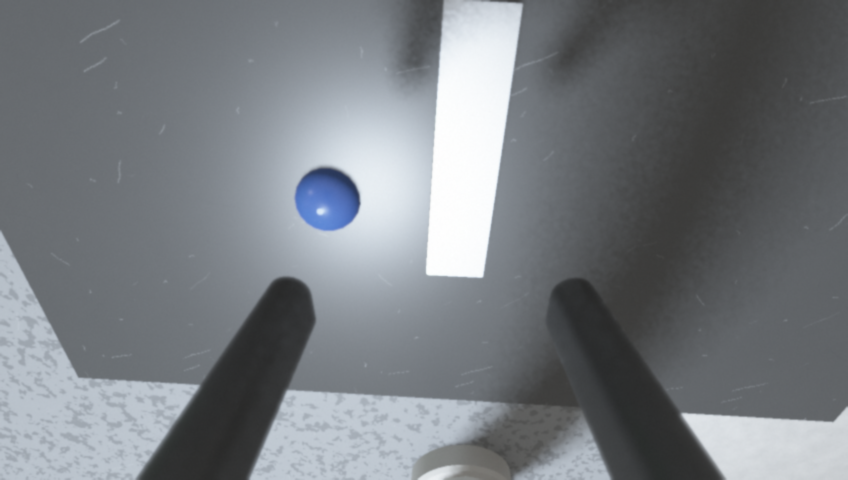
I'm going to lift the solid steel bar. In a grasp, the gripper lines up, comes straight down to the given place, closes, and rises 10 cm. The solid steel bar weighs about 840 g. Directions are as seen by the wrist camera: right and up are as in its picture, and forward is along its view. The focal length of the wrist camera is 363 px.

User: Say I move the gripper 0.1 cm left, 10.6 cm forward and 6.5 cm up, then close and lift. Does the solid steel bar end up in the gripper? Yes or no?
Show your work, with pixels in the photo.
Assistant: Open fingertips: (372, 148) and (476, 147)
Their height above the table: 0.1 cm
Way in: a finger hits the solid steel bar at (498, 145).
Answer: No

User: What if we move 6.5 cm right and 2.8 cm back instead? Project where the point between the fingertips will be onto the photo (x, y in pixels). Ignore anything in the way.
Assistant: (829, 335)

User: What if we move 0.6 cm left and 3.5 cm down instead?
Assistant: (403, 450)
